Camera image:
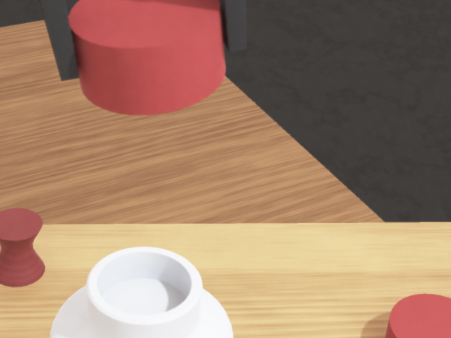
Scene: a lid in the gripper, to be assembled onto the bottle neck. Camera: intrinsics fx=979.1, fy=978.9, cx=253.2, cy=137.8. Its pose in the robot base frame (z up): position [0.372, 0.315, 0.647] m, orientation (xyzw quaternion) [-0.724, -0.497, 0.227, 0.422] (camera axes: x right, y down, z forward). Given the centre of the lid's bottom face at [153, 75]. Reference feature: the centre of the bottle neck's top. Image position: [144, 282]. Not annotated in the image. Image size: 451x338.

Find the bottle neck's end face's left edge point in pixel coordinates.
[88, 280]
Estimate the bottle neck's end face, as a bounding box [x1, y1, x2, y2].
[88, 247, 199, 320]
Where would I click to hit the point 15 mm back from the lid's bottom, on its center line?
[147, 35]
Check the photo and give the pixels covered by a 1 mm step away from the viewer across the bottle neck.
1.8
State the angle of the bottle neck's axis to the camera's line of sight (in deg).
48 degrees
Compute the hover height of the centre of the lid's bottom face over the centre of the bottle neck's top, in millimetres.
89.5 mm
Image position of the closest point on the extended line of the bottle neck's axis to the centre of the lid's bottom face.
[153, 75]
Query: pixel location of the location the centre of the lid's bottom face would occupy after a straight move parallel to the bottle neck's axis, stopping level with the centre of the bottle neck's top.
[144, 282]
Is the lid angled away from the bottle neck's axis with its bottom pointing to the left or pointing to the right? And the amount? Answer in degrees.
Right, 9 degrees
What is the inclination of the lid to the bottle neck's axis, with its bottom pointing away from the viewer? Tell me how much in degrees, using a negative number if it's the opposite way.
2
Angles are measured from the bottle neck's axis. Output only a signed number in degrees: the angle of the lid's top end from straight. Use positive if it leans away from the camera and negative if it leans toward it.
-2
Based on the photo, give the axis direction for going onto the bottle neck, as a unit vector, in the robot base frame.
[0.00, 0.00, -1.00]
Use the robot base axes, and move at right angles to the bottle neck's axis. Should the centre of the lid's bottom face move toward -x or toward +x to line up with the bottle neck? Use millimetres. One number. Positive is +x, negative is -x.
0.0
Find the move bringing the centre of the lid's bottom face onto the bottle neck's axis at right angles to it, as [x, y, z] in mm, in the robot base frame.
[0.0, 0.0, 0.0]
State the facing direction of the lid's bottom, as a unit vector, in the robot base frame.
[0.02, 0.15, -0.99]
